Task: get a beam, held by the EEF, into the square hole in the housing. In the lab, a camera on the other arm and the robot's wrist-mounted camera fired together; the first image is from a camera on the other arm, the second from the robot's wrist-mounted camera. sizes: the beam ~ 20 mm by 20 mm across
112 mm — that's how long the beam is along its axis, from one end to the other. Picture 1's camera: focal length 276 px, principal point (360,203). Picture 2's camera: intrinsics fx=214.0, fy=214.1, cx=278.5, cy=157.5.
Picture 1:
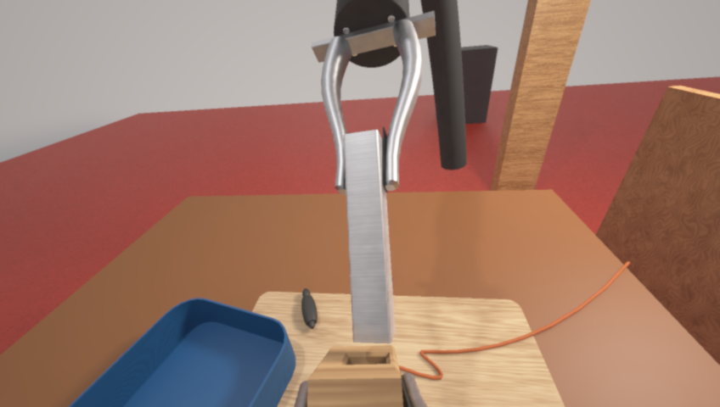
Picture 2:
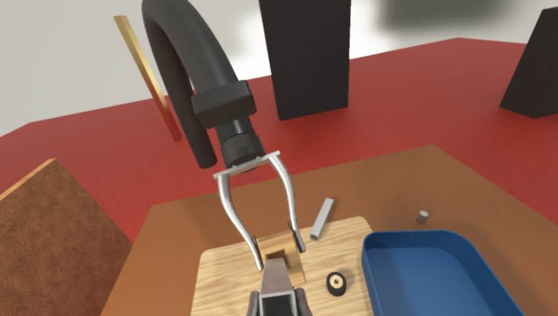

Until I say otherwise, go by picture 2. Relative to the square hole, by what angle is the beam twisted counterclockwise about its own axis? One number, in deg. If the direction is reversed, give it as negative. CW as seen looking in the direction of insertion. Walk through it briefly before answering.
Across its tip, its midline runs from (265,270) to (284,268)
Matched to the square hole, that would run from (265,272) to (284,266)
So it's rolled about 10° clockwise
Final answer: -10
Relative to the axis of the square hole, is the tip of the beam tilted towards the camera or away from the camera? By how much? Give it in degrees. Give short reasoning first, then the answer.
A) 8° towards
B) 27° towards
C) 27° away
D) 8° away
Tip at (274,269)
50 mm back along its center line: (276,282)
If it were straight, that would be at (277,291)
The difference has a component of 9.2 px towards the camera
At about 1.31 px/mm, that's 9.2 / 1.31 = 7.0 mm
Its back end leans asin(7.0 / 50) = 8° that way, so its tip points away from the camera
Final answer: D
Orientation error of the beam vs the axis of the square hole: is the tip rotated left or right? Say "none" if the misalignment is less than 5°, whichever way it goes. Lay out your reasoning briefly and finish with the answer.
Tip at (274,269)
50 mm back along its center line: (276,282)
If it were straight, that would be at (277,291)
The difference has a component of 0.4 px left
At about 1.23 px/mm, that's 0.4 / 1.23 = 0.3 mm
Its back end leans asin(0.3 / 50) = 0° that way
Final answer: none
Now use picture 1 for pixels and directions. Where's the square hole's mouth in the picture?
(366,357)
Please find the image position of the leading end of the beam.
(375,336)
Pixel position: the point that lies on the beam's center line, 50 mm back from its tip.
(369,242)
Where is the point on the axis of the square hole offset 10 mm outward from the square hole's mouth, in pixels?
(365,336)
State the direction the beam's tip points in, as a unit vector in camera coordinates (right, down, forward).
[0.05, 0.99, -0.13]
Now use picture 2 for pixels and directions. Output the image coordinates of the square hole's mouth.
(278,262)
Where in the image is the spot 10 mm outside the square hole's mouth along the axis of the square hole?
(278,265)
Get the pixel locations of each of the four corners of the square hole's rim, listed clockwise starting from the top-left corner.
(266,255), (284,250), (289,268), (271,274)
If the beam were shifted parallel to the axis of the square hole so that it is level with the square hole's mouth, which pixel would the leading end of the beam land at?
(274,265)
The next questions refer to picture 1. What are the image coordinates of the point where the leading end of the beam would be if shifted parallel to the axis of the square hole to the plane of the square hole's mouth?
(376,356)
